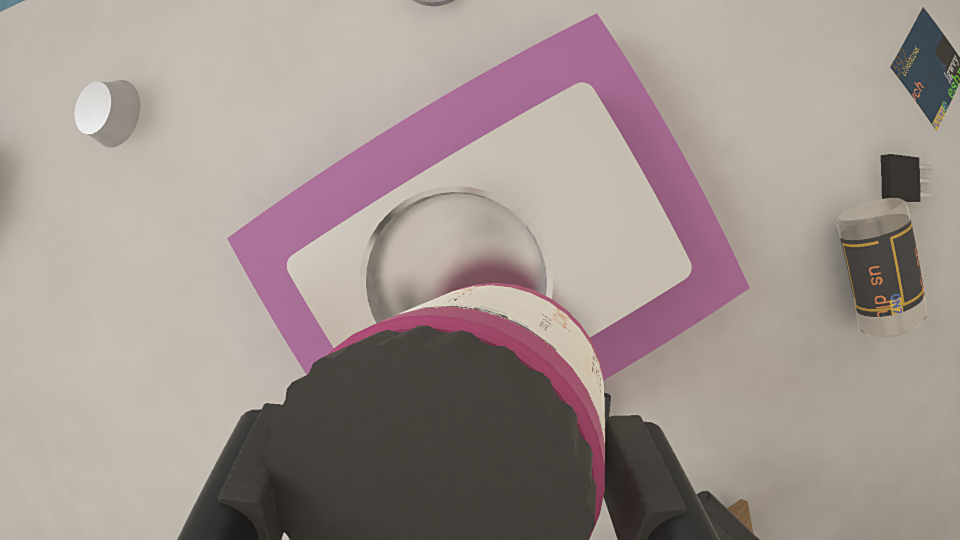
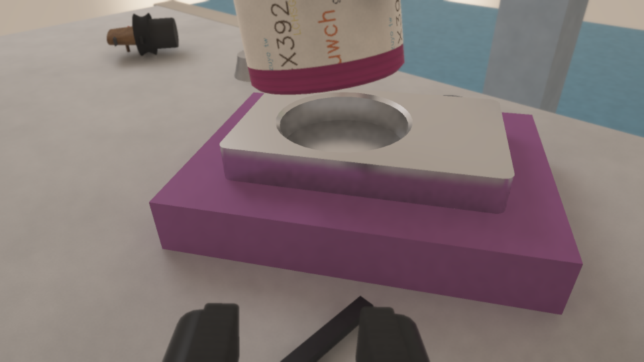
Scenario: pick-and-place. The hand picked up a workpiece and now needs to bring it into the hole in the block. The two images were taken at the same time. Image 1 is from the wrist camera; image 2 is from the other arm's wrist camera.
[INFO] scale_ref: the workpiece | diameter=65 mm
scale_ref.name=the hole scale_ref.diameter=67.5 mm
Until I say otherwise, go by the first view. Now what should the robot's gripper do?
Swing the workpiece's tail end 12 deg right, pivoting on its leading end. Move the workpiece 15.2 mm left and 27.4 mm up in the image. Then push it straight in.

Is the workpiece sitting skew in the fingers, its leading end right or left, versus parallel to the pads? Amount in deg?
right, 16 deg
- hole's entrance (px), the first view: (455, 284)
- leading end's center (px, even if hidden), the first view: (497, 387)
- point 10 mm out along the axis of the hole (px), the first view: (453, 288)
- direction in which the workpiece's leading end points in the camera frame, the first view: [0.22, -0.07, 0.97]
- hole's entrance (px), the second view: (343, 118)
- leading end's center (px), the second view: (327, 75)
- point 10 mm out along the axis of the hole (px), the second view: (343, 100)
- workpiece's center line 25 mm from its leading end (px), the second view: (318, 13)
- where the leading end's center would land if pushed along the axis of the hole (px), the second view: (328, 146)
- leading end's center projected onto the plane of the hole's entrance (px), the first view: (496, 357)

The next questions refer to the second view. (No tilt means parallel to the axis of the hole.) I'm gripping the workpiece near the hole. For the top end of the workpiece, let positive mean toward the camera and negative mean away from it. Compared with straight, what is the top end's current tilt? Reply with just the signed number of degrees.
-9

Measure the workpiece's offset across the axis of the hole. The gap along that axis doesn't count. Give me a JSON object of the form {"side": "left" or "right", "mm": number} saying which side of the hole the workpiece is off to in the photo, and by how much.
{"side": "left", "mm": 7.5}
